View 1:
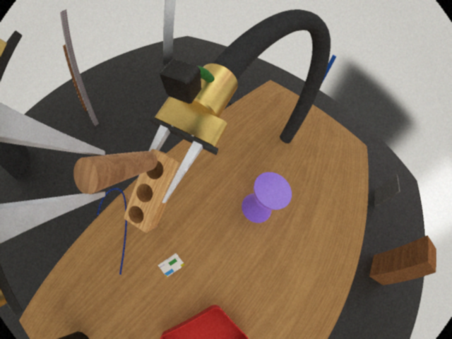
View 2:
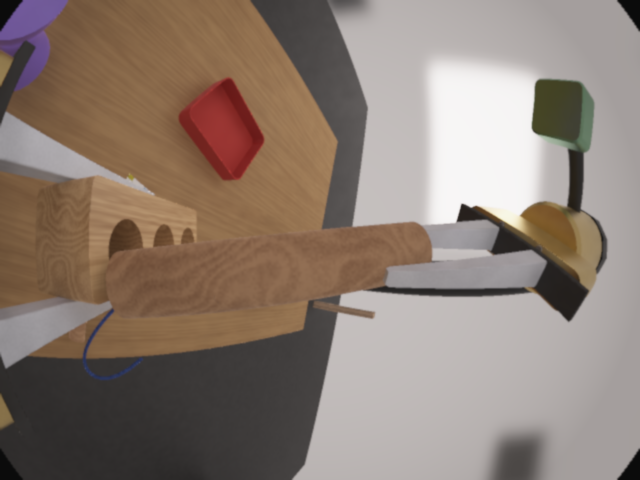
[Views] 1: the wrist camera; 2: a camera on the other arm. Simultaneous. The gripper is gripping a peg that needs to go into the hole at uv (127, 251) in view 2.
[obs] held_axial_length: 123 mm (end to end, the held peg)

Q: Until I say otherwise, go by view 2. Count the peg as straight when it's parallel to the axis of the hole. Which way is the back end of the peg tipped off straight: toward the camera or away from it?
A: The back end is tipped away from the camera.
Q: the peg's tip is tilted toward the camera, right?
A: yes
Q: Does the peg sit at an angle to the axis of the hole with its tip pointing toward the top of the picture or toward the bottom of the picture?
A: Down
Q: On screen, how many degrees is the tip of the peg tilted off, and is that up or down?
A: 6.8°, down
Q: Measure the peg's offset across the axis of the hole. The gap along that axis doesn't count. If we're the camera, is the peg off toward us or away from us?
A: toward us
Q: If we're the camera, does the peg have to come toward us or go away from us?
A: away from us
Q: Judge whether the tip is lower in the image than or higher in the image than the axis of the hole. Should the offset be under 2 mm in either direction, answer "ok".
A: Lower
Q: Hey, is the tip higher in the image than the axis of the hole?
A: No
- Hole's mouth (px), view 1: (154, 169)
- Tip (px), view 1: (148, 160)
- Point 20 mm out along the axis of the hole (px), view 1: (148, 169)
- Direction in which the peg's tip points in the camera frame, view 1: [-0.06, -0.13, 0.99]
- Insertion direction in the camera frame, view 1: [-0.02, 0.02, 1.00]
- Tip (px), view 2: (123, 284)
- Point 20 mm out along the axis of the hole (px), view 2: (166, 251)
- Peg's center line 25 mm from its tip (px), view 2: (179, 280)
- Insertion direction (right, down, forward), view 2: [-0.99, 0.00, -0.16]
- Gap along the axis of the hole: 2.2 mm
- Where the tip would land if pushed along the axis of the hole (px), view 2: (119, 284)
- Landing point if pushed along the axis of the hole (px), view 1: (149, 160)
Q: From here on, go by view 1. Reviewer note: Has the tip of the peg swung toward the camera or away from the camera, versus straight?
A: The tip has swung 3.1° away from the camera.
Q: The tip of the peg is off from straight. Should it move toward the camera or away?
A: toward
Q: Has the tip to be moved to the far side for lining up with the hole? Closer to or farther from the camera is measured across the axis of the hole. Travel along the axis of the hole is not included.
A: No
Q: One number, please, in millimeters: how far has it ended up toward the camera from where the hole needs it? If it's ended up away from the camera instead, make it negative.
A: -9.3 mm
